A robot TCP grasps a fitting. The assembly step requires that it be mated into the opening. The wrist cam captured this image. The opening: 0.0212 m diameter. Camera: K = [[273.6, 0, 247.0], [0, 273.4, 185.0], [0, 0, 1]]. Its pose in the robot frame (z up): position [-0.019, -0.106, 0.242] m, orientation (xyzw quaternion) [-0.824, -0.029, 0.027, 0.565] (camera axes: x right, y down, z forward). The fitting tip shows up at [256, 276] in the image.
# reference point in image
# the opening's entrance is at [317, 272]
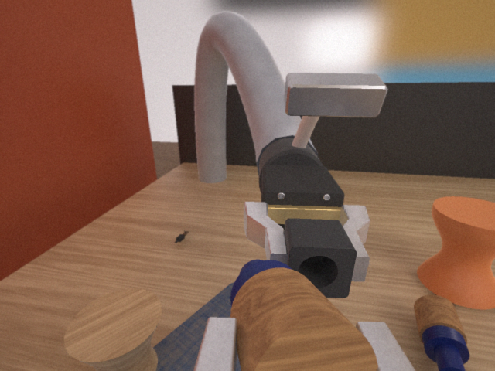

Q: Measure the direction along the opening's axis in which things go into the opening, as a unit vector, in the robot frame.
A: [-0.03, 1.00, 0.01]
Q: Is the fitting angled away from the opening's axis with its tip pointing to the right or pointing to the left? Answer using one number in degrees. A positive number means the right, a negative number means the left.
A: -16
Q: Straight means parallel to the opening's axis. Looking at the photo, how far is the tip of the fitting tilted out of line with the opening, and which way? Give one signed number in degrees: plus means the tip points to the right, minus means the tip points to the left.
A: -16°
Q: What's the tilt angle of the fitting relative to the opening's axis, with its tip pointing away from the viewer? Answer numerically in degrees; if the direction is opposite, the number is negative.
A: 15
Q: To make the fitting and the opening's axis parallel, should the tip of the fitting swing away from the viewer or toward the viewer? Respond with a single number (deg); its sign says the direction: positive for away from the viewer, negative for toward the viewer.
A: -15
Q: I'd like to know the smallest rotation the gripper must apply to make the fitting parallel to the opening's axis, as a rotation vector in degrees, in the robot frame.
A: [17, 1, -14]
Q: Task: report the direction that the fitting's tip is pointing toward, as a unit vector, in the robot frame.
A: [-0.27, 0.92, -0.28]
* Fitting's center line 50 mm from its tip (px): [287, 333]
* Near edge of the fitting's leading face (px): [252, 260]
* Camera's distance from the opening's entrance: 15.8 cm
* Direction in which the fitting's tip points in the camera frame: [-0.19, -0.07, 0.98]
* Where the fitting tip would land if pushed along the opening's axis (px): [256, 270]
